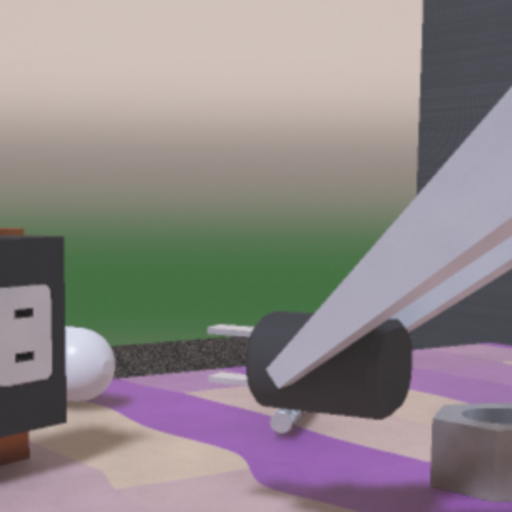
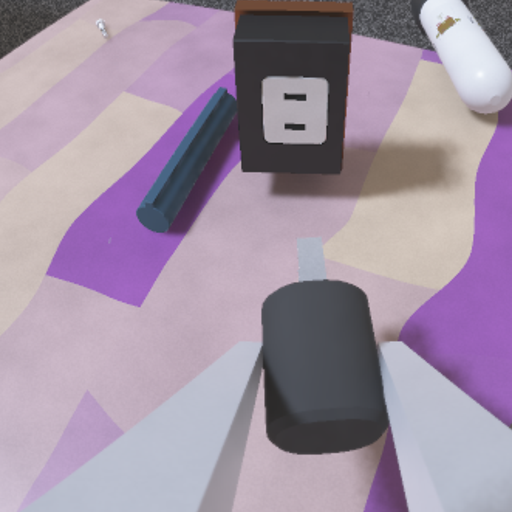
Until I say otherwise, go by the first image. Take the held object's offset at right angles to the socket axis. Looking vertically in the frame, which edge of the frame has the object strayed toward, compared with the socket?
The top edge

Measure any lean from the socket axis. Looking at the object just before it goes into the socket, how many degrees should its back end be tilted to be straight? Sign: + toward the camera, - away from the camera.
+5°

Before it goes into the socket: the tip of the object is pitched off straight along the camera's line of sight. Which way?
Toward the lens

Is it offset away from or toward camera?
Away

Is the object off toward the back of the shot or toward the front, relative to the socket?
Toward the back
